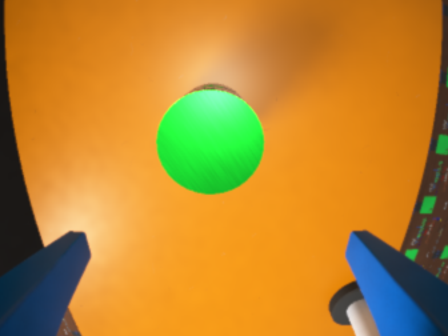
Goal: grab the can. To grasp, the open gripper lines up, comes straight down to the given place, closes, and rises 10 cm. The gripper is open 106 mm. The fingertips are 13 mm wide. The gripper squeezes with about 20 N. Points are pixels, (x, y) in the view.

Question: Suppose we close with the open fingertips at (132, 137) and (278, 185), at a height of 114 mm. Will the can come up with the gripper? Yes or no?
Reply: No
